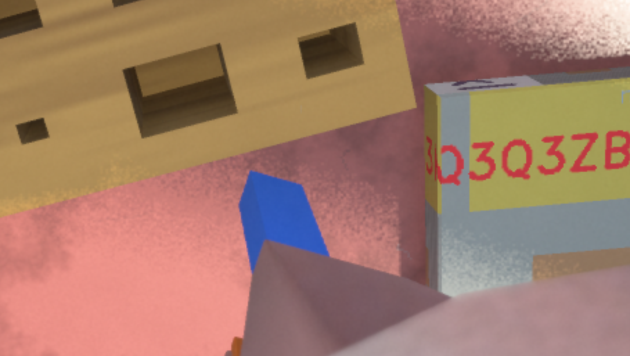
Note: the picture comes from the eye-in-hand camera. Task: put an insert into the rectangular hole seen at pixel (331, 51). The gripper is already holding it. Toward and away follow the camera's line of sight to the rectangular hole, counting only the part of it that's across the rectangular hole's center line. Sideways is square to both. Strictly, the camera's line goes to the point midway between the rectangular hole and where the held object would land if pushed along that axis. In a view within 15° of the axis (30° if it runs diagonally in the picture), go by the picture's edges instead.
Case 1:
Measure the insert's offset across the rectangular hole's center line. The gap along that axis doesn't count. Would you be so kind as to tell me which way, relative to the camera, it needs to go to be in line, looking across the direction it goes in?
Toward the camera

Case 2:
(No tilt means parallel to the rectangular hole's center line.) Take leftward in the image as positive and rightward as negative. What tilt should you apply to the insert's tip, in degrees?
2°

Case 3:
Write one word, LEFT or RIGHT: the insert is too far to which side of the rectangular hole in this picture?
LEFT

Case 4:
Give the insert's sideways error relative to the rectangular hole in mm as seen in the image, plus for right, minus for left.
-20.8 mm

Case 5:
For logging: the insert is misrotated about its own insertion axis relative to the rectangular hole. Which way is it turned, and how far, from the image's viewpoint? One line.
clockwise 31 degrees

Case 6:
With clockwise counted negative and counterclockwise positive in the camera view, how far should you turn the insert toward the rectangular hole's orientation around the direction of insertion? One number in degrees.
+31°

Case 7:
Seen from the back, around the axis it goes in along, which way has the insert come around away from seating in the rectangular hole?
Clockwise
